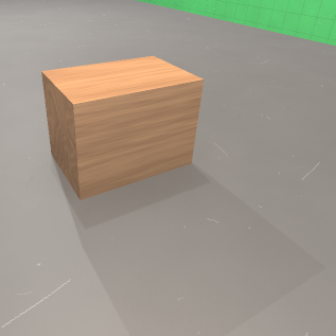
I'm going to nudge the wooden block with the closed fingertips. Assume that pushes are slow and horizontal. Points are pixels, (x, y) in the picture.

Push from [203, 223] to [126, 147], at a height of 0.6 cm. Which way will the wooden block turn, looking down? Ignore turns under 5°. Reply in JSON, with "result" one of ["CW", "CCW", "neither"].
{"result": "CCW"}
